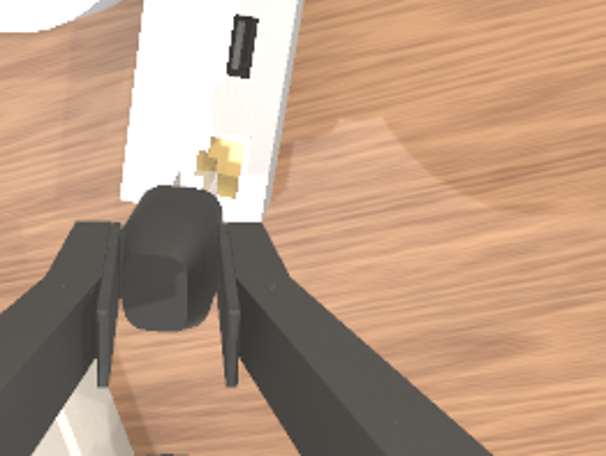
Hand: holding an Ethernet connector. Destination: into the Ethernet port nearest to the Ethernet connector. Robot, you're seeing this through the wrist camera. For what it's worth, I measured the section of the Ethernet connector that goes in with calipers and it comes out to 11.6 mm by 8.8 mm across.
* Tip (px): (198, 200)
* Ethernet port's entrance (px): (223, 168)
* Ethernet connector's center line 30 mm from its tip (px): (160, 281)
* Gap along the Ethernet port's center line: 25.2 mm
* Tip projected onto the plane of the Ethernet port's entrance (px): (224, 162)
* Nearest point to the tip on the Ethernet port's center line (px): (198, 205)

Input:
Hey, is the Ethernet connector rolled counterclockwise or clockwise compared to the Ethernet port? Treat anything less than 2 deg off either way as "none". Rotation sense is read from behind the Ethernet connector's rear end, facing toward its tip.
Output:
Counterclockwise

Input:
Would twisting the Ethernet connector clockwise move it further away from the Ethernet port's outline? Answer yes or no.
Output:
No

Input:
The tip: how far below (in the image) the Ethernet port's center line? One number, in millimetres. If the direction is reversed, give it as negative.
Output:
-1.1

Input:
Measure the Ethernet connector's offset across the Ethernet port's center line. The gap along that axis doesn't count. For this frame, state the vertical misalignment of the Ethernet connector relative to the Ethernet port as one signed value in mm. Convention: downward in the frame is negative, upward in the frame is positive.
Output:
+1.1 mm

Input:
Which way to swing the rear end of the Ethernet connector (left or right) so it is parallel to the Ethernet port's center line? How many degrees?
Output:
Left, 1 deg

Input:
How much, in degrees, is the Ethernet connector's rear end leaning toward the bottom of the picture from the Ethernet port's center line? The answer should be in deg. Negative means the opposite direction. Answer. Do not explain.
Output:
6

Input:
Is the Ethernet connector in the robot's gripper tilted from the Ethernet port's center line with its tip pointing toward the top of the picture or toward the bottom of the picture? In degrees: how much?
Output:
Up, 6 deg
